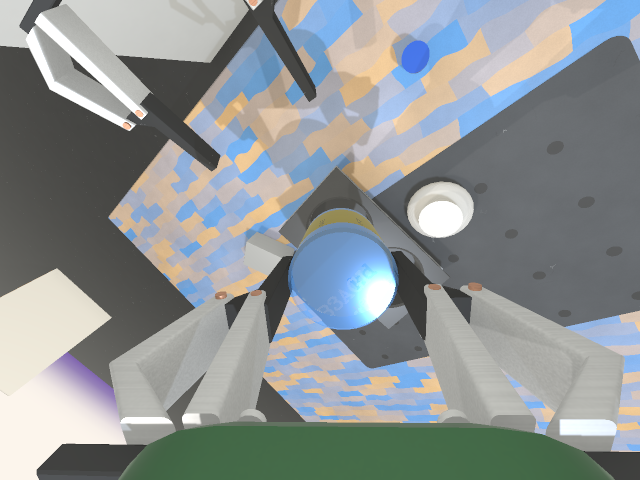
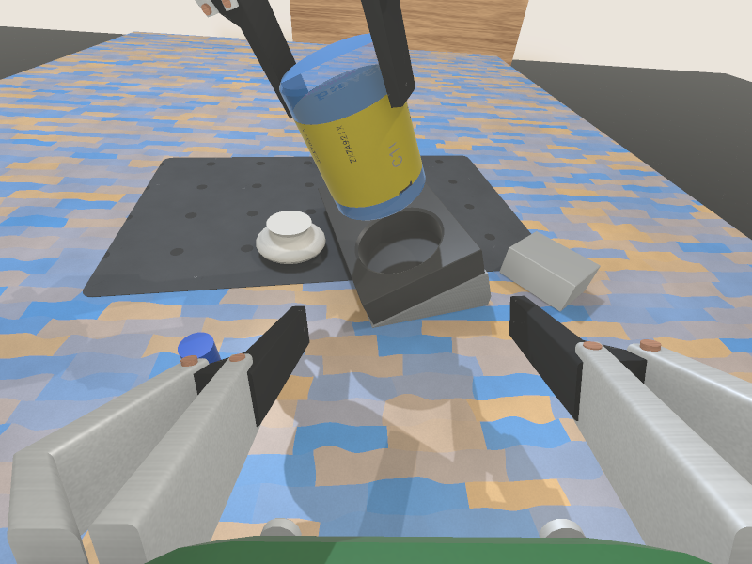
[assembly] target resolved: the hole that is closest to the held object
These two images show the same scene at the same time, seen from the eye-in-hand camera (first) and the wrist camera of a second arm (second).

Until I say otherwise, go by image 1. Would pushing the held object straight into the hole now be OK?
Yes. It's lined up and straight, so guide it straight in.
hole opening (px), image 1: [339, 230]
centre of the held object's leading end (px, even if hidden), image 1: [340, 243]
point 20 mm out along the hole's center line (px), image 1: [339, 235]
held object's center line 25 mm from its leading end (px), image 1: [340, 252]
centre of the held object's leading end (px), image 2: [380, 190]
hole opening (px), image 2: [397, 238]
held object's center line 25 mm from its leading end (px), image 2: [368, 157]
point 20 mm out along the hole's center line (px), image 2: [390, 218]
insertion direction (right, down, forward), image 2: [0.31, 0.62, 0.72]
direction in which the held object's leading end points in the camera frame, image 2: [0.31, 0.62, 0.72]
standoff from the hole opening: 43.1 mm
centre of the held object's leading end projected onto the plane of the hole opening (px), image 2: [397, 237]
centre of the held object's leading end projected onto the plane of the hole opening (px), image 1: [339, 232]
